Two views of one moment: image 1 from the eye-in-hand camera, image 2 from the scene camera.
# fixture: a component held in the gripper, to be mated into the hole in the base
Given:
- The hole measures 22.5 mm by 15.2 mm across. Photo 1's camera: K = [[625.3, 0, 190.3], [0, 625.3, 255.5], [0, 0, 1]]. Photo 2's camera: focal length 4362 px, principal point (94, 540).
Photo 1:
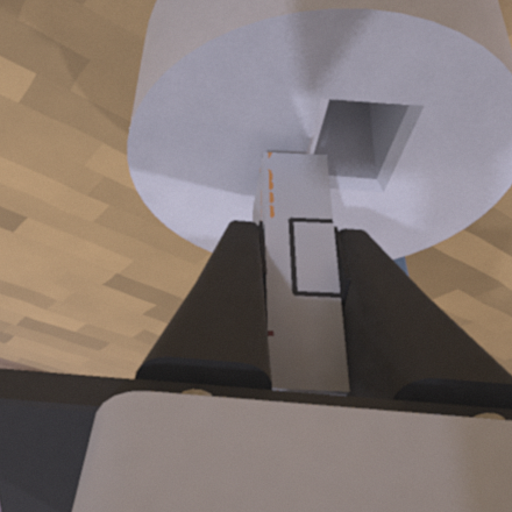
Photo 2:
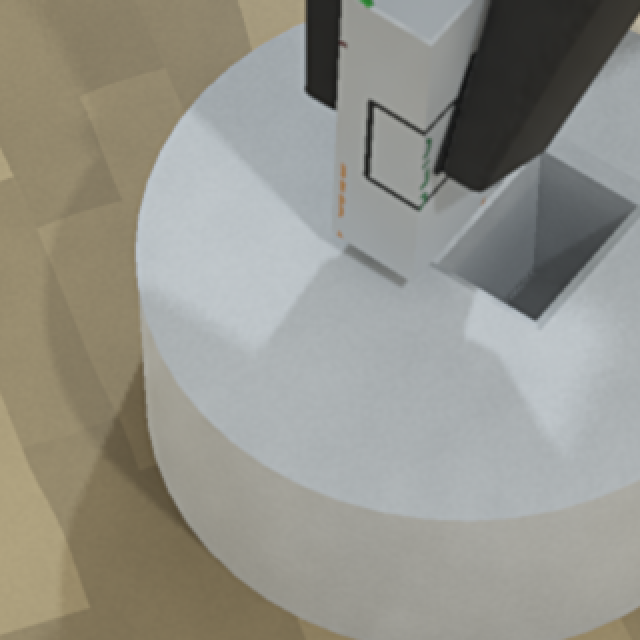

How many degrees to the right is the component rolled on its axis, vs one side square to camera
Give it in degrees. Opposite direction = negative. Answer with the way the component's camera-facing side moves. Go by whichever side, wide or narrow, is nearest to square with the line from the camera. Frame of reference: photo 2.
-32
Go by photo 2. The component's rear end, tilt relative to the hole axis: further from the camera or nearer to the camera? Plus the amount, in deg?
1° nearer
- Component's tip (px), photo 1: (287, 183)
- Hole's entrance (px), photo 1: (355, 149)
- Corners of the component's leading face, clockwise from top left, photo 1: (263, 150), (326, 153), (308, 212), (252, 209)
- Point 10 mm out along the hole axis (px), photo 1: (358, 188)
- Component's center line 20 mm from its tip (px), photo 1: (291, 263)
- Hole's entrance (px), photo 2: (538, 225)
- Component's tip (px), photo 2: (418, 206)
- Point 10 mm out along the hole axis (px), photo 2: (541, 178)
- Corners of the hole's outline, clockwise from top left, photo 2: (541, 139), (639, 196), (536, 313), (437, 254)
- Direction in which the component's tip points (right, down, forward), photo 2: [0.02, 0.51, 0.86]
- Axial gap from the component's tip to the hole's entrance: 3.2 mm
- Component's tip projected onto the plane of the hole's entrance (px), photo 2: (418, 221)
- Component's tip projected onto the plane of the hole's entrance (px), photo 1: (287, 171)
